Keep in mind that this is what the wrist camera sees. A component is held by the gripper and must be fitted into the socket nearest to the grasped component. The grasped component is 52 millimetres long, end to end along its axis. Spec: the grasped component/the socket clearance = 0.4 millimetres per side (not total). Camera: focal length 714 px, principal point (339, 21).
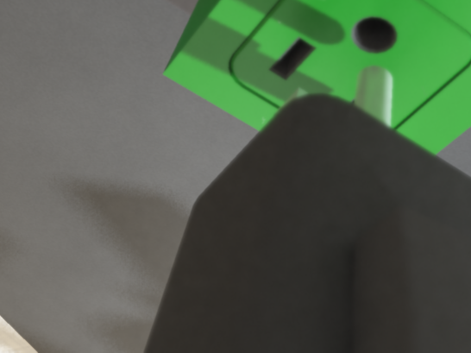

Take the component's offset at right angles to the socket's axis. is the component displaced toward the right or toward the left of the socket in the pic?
toward the right
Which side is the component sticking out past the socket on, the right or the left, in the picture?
right
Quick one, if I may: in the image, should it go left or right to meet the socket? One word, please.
left
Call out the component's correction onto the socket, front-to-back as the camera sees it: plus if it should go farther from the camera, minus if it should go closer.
-4 mm
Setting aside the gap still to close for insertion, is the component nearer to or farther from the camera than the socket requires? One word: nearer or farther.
farther
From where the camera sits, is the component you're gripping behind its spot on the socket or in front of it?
Behind
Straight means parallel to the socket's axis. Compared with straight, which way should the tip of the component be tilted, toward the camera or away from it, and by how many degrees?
Toward the camera, 2°
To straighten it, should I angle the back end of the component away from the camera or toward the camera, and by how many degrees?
Away from the camera, 2 degrees
